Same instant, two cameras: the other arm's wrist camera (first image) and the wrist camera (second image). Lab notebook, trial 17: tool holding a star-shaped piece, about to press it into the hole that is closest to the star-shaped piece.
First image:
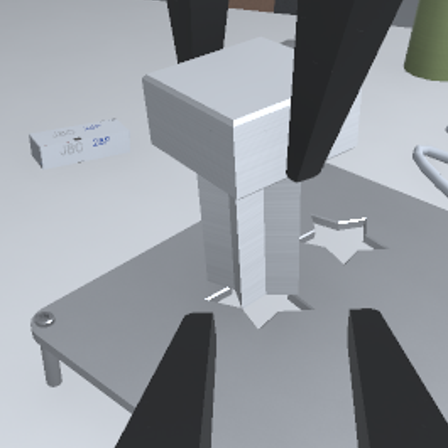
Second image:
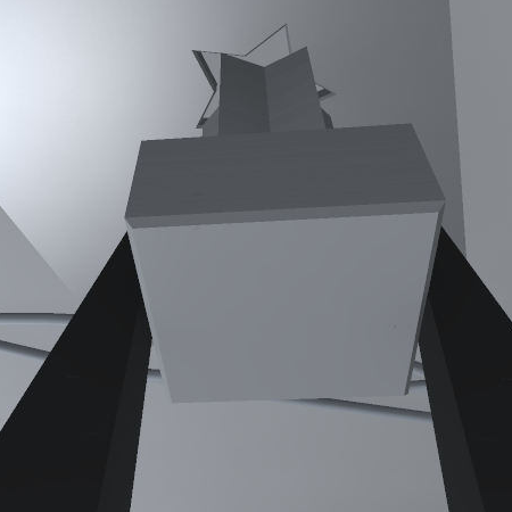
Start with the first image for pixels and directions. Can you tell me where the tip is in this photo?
(256, 278)
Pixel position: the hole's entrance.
(260, 293)
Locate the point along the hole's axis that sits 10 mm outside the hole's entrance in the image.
(263, 268)
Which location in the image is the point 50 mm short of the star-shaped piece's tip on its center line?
(250, 132)
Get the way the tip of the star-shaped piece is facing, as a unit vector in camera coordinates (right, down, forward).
[0.07, 0.74, 0.67]
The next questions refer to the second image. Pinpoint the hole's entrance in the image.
(257, 92)
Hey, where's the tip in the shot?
(265, 102)
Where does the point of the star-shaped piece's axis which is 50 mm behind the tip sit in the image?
(278, 249)
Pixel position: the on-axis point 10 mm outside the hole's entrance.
(256, 118)
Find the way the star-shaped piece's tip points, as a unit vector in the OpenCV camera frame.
[0.02, -0.64, 0.77]
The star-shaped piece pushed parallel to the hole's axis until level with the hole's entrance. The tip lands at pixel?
(265, 89)
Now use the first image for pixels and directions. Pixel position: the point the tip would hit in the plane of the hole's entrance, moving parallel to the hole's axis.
(254, 291)
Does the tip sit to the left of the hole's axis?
yes
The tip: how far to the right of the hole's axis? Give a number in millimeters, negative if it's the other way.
-1.9
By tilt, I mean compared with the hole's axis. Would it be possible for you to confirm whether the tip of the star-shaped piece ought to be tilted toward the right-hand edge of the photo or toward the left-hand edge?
It ought to be tilted toward the left-hand edge.
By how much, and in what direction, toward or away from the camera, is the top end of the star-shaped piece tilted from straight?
3° toward the camera
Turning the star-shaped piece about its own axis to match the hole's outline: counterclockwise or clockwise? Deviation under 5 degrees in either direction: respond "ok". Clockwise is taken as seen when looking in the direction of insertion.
counterclockwise
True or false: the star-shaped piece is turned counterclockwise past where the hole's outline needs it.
False
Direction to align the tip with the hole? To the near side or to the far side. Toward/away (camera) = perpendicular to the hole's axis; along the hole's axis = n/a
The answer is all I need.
near side
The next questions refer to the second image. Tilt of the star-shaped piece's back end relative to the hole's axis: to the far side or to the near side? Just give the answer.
near side
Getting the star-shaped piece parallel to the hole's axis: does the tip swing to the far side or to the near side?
near side
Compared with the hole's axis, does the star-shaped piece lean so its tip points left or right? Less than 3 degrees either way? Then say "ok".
ok
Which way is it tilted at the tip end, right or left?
left
